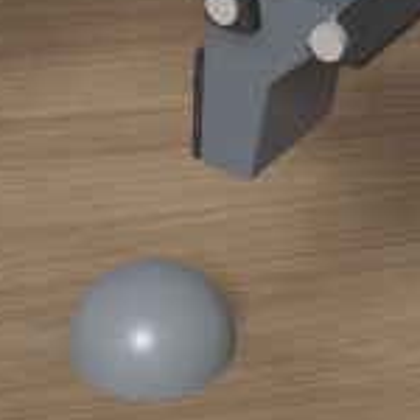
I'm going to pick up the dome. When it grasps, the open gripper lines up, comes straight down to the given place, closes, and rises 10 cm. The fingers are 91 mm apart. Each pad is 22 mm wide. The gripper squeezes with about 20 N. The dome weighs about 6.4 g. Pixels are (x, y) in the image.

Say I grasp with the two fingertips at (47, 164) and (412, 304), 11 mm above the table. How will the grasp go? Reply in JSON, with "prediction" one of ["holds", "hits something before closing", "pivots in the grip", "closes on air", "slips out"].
{"prediction": "closes on air"}
